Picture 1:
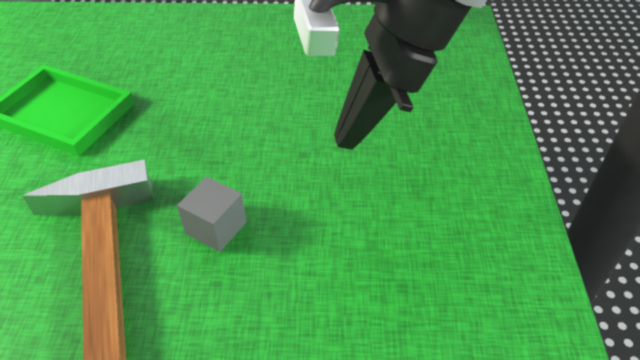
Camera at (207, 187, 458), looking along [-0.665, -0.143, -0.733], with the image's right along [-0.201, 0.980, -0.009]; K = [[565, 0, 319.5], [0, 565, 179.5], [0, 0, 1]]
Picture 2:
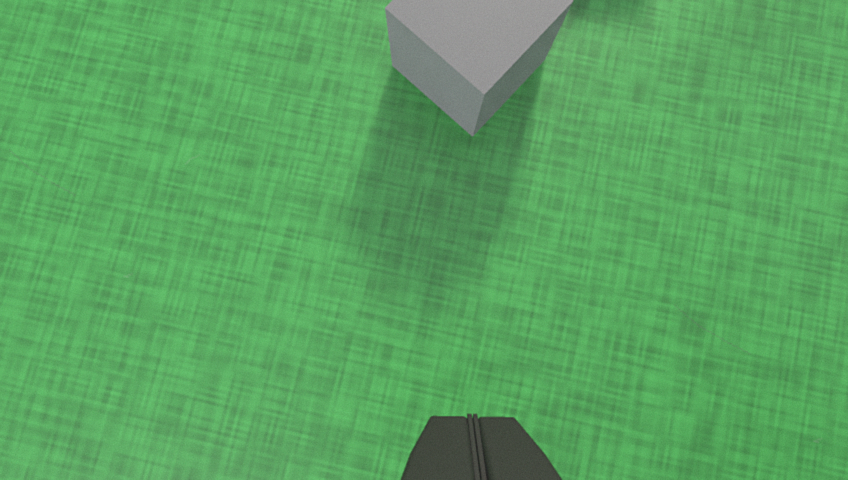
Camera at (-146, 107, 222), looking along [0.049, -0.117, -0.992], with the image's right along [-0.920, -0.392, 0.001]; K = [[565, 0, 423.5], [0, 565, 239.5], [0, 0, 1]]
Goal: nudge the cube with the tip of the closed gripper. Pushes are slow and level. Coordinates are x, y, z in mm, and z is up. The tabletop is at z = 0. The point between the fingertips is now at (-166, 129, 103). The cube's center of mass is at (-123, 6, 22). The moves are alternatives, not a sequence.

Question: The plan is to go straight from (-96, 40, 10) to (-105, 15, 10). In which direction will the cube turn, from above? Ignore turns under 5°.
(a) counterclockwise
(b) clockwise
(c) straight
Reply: b

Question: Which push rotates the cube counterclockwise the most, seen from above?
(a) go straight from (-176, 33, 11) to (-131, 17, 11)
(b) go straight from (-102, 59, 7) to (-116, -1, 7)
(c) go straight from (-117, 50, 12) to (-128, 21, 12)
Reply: (c)

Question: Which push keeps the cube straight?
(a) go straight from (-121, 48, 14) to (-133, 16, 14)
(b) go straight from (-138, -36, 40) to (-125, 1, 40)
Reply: (b)

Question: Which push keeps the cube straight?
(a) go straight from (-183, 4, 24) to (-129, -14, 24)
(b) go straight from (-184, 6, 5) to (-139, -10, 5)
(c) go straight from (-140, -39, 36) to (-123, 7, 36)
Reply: (c)

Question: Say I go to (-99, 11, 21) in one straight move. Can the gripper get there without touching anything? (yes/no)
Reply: no
